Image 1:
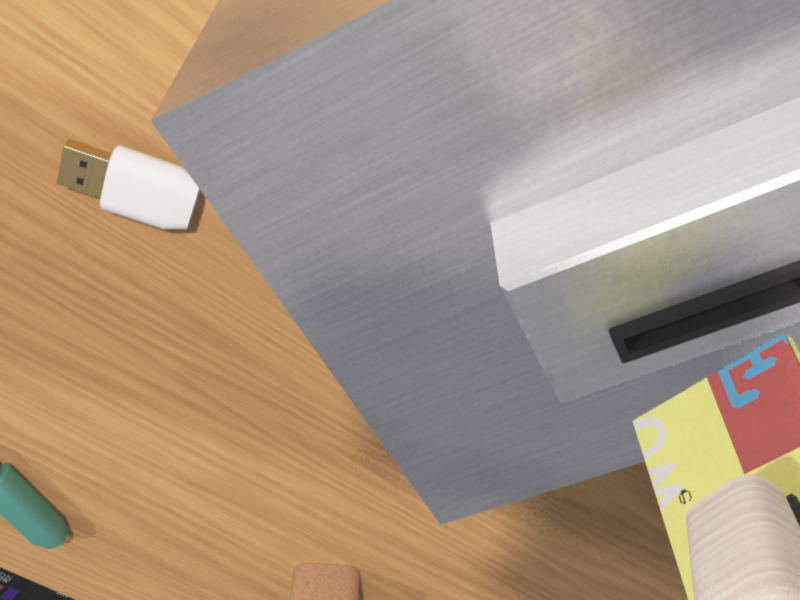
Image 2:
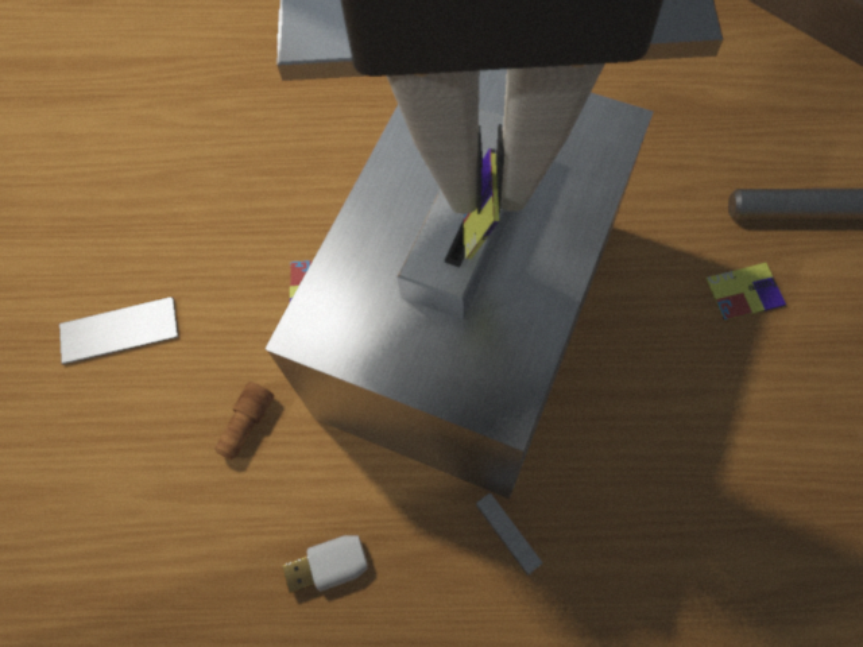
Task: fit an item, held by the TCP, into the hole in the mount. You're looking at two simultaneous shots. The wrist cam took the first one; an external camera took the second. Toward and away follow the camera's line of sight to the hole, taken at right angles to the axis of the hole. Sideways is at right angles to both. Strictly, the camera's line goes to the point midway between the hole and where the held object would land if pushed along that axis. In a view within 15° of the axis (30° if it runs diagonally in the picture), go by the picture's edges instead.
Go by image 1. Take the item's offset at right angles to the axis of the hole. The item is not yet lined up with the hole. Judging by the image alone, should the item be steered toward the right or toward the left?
Toward the right
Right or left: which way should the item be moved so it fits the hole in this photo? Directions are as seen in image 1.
right
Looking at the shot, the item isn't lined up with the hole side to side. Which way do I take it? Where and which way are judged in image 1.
Right
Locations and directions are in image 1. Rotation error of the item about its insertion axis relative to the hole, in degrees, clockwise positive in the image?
-25
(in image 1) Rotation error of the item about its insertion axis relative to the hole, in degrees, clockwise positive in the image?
-25
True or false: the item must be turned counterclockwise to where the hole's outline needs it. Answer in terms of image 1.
False
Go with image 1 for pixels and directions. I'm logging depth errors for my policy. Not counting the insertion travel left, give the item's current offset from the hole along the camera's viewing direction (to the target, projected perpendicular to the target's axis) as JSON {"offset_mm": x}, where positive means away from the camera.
{"offset_mm": 1.4}
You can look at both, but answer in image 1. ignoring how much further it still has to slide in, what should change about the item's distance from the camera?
make it closer
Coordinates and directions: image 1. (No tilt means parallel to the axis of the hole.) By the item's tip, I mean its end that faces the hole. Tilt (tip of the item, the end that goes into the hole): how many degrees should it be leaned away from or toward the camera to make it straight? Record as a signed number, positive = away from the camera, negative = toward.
16°
